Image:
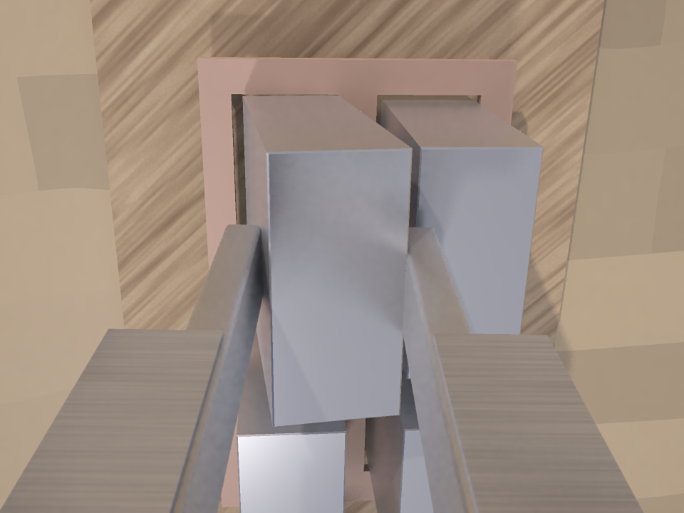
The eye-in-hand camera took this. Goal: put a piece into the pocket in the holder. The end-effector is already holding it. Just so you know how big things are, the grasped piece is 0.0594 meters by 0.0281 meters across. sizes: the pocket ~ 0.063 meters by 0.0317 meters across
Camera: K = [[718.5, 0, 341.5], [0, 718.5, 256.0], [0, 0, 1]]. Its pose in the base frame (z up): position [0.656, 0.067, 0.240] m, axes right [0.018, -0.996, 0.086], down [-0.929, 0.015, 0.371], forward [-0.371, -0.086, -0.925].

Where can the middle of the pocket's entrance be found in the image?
[286, 196]
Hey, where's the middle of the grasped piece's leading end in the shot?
[291, 193]
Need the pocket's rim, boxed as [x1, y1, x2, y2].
[231, 94, 338, 290]
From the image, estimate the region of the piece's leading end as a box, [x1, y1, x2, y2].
[242, 95, 337, 286]
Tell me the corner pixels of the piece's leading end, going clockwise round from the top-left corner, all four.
[242, 96], [337, 95], [335, 281], [248, 286]
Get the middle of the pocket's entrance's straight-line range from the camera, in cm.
22.5 cm
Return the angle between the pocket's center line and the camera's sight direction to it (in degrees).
17°
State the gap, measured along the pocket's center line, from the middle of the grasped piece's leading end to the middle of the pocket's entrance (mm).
3 mm
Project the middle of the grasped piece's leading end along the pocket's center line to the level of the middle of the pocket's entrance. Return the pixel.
[291, 191]
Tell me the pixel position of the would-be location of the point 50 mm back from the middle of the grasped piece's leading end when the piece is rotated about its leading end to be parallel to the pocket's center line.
[296, 253]
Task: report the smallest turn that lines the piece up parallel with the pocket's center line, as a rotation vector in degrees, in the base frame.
[-6, -2, 0]
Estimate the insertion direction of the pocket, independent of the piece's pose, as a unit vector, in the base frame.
[0.00, 0.00, -1.00]
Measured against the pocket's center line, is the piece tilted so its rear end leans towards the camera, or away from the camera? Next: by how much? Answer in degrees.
Towards, 2°
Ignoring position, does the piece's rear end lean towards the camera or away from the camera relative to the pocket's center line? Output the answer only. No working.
Towards
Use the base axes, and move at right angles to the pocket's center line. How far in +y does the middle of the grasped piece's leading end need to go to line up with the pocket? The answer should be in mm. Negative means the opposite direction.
2
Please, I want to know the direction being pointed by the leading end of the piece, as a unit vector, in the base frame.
[-0.03, 0.10, -0.99]
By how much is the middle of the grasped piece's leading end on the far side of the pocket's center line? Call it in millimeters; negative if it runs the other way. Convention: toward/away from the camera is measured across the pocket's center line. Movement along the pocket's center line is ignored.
-2
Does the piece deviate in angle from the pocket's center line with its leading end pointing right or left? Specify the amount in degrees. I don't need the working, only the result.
Left, 6°
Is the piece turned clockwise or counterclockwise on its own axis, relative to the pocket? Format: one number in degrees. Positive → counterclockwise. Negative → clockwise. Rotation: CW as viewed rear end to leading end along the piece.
0
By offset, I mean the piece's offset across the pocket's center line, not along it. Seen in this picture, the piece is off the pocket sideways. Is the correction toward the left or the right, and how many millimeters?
Toward the left, 2 mm
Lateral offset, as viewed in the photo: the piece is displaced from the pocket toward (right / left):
Right
